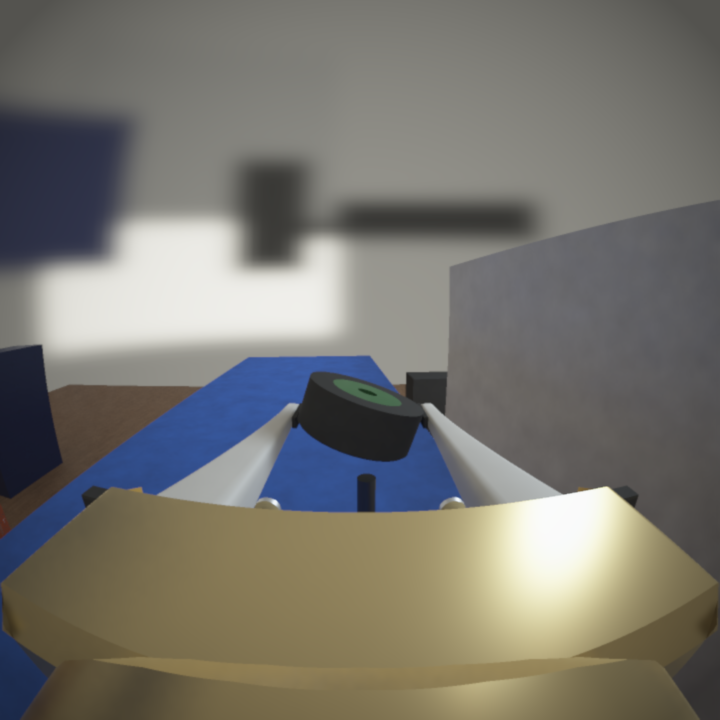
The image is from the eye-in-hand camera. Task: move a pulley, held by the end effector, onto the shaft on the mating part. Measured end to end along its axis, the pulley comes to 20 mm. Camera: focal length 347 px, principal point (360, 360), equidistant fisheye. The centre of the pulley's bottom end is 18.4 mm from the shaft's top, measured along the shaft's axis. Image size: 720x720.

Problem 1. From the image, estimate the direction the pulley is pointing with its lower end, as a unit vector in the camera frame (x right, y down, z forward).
[-0.31, 0.94, 0.12]
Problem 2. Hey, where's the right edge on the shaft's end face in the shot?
(375, 477)
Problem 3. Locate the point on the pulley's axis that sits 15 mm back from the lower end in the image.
(364, 402)
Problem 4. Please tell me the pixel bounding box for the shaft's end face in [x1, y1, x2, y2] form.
[357, 473, 375, 482]
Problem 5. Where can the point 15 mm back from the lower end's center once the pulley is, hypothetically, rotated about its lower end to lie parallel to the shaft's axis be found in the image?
(352, 401)
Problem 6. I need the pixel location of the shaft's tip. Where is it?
(366, 477)
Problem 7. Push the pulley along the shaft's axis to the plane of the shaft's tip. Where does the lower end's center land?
(353, 471)
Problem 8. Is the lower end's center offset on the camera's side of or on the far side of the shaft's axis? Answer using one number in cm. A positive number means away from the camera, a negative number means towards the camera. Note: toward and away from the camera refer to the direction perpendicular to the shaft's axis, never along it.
+0.6
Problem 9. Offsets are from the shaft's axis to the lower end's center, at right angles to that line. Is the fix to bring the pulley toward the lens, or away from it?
Toward the lens, 6 mm.
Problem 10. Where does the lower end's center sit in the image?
(353, 434)
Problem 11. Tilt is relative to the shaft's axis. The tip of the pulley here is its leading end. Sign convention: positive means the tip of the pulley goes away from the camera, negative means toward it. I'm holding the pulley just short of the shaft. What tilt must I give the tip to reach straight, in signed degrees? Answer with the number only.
2
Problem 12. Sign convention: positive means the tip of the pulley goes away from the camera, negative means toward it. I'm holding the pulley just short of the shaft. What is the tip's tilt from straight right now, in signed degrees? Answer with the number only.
-2
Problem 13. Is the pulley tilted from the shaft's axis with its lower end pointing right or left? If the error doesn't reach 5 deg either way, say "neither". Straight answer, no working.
left
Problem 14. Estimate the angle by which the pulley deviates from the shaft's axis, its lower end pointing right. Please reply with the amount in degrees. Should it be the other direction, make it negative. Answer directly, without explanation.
-18
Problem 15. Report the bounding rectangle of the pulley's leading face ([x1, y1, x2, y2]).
[297, 410, 407, 462]
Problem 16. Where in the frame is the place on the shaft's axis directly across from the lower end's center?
(366, 439)
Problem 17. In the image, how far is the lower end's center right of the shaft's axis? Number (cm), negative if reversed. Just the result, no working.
-0.6
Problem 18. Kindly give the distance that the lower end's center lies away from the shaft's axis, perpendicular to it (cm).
0.8 cm
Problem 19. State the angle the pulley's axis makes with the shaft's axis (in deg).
18 deg
